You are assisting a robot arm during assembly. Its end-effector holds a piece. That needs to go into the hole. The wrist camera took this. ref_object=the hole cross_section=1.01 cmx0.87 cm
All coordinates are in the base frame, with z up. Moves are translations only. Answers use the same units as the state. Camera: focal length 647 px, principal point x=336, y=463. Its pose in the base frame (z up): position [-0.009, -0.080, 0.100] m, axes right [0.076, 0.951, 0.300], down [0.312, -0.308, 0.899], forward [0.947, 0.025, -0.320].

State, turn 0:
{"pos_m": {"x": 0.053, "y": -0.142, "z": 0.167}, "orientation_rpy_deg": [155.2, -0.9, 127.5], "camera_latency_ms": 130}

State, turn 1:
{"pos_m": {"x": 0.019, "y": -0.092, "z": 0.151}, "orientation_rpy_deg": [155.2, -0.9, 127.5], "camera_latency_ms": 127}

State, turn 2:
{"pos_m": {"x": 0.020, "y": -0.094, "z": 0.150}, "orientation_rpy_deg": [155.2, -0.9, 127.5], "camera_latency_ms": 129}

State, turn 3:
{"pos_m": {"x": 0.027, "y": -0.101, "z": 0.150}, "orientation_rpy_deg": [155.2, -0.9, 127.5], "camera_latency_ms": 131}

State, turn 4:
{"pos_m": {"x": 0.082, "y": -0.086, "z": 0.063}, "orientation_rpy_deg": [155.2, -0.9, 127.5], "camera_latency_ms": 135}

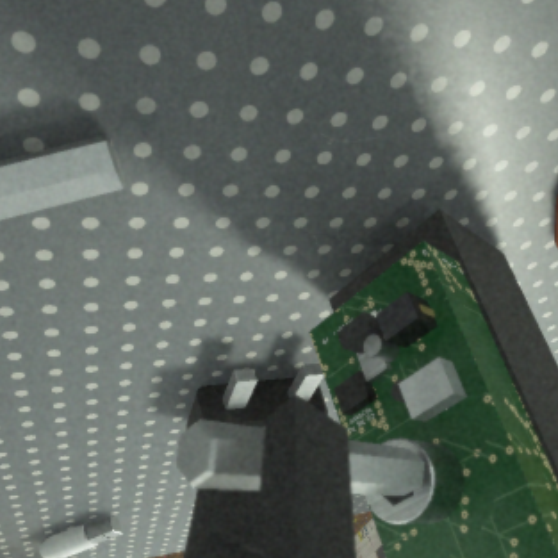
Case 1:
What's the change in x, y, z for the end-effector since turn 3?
{"x": 0.055, "y": 0.015, "z": -0.087}
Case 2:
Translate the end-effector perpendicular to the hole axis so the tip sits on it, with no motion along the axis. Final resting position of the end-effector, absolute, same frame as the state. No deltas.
{"x": 0.084, "y": -0.089, "z": 0.063}
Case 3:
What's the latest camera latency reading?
135 ms
